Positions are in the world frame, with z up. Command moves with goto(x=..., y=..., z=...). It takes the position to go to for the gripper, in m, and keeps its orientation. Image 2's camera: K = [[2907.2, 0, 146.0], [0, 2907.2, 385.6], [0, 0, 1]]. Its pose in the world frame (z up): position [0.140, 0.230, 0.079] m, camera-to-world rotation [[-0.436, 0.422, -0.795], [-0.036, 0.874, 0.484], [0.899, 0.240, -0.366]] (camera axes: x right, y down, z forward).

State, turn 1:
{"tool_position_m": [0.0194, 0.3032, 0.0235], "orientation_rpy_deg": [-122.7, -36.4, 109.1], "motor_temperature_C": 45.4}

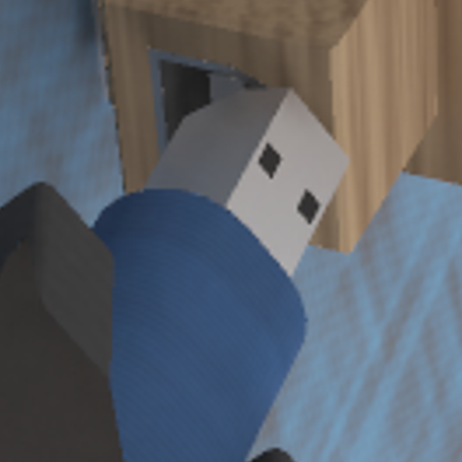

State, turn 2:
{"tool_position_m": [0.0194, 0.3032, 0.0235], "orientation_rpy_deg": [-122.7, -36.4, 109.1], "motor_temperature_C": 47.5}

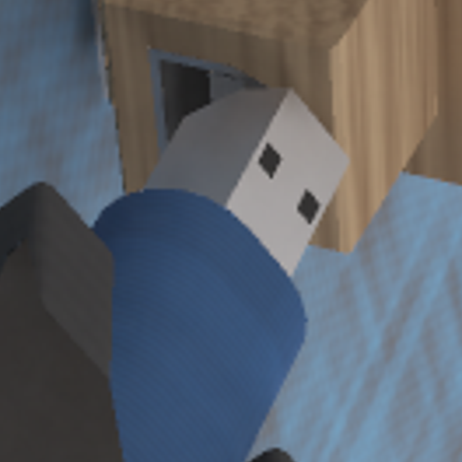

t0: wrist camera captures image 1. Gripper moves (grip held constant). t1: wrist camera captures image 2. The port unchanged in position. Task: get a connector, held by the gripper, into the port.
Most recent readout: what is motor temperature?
47.5 C
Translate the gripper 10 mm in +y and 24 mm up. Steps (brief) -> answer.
Now at [0.0194, 0.3032, 0.0235]
Move by [0.0000, 0.0100, 0.0240]
x: 0.0194 + 0.0000 = 0.0194
y: 0.3032 + 0.0100 = 0.3132
z: 0.0235 + 0.0240 = 0.0475
=> goto(x=0.0194, y=0.3132, z=0.0475)
